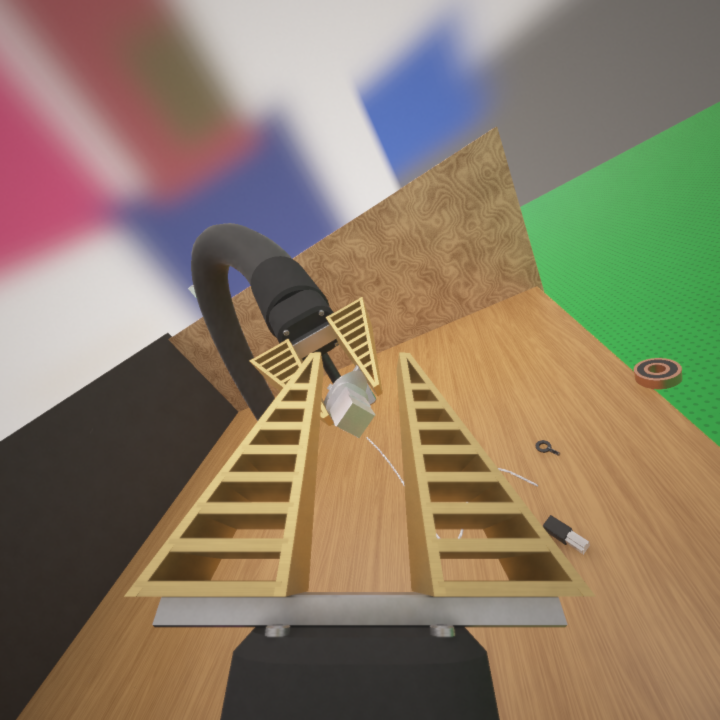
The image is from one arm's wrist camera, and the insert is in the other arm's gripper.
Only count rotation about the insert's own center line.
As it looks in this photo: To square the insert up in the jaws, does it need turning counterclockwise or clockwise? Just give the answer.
Clockwise
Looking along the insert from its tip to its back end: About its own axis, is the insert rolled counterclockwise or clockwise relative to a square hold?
Counterclockwise
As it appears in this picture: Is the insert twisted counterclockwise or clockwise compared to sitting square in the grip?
Counterclockwise
